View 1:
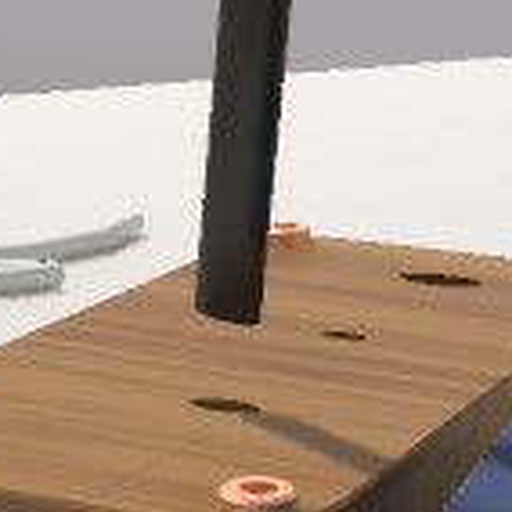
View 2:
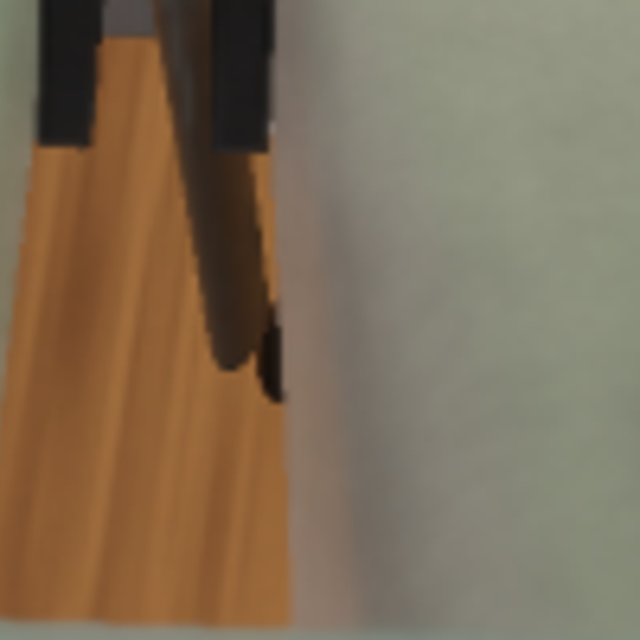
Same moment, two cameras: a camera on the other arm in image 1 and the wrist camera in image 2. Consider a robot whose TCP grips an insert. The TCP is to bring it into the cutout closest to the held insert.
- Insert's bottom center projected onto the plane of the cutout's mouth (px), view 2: (262, 354)
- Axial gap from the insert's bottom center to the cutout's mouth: 8.6 mm
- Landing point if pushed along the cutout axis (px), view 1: (225, 401)
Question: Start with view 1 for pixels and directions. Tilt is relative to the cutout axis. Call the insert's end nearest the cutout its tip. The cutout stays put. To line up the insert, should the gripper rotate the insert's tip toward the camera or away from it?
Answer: Rotate the tip 9° toward the camera.
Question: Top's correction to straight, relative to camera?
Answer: 9° away from the camera.
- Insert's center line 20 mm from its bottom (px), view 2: (218, 181)
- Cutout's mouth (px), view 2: (285, 346)
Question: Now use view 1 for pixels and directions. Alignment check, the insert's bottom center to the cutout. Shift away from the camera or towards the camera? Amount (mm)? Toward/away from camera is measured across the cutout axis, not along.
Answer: 1.5 mm towards
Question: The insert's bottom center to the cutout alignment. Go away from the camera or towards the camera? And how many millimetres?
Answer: 1.5 mm towards
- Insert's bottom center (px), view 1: (226, 313)
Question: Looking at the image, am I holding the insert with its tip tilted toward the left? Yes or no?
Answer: Yes
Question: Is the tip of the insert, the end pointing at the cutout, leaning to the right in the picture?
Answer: No
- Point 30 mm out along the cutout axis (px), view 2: (197, 207)
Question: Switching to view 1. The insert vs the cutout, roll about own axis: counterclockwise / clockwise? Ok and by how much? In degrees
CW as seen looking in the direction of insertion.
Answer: 4° clockwise
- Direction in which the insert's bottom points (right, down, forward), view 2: [0.06, 0.52, 0.85]
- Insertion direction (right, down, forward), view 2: [0.18, 0.41, 0.89]
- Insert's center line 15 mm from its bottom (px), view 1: (240, 165)
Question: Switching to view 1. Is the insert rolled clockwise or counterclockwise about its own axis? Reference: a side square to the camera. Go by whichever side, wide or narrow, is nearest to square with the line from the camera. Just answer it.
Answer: Clockwise
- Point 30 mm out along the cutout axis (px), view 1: (228, 92)
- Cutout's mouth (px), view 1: (225, 405)
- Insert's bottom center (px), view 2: (238, 317)
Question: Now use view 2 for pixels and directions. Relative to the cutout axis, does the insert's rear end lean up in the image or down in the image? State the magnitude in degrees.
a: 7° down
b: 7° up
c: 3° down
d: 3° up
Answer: b
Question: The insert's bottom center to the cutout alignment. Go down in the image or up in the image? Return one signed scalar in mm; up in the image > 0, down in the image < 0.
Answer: 0.4
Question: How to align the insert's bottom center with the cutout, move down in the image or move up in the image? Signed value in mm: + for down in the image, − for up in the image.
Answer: -0.4
